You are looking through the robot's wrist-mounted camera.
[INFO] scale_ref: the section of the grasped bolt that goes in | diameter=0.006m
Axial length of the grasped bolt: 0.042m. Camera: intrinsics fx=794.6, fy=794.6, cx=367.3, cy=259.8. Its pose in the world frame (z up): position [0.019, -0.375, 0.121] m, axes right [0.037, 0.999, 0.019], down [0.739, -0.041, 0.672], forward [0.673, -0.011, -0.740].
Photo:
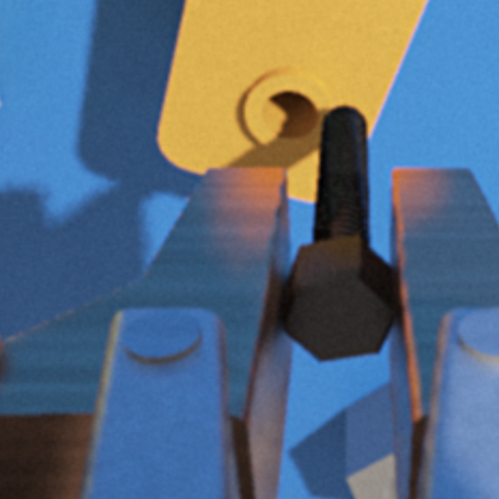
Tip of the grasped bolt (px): (344, 125)
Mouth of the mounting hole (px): (290, 115)
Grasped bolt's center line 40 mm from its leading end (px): (339, 309)
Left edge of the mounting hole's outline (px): (261, 113)
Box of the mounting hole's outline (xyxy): [262, 90, 318, 139]
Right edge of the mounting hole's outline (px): (318, 117)
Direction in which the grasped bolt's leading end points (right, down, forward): [-0.01, -0.54, 0.84]
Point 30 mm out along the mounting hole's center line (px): (274, 270)
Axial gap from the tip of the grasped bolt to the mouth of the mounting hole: 3.2 mm
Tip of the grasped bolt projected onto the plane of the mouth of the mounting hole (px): (344, 111)

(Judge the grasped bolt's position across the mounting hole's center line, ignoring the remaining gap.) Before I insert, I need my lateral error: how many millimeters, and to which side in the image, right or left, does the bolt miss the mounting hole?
7.1 mm, right

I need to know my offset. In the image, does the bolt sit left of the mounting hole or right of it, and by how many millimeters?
Right of it, 7.1 mm

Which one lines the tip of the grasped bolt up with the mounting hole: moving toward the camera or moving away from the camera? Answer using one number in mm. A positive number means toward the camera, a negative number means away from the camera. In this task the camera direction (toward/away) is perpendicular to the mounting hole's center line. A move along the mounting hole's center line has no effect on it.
-1.1

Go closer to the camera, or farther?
Farther.

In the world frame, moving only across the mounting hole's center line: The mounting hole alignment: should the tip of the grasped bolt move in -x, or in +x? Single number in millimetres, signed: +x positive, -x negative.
0.2

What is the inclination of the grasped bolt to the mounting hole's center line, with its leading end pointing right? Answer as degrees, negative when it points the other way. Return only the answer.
1

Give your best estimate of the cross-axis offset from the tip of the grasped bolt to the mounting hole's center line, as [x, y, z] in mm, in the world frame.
[0.2, -7.2, 0.0]

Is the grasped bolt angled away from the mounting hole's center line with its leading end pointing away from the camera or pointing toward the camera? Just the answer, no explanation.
Away

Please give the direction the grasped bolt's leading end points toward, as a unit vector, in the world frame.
[0.17, 0.00, -0.99]
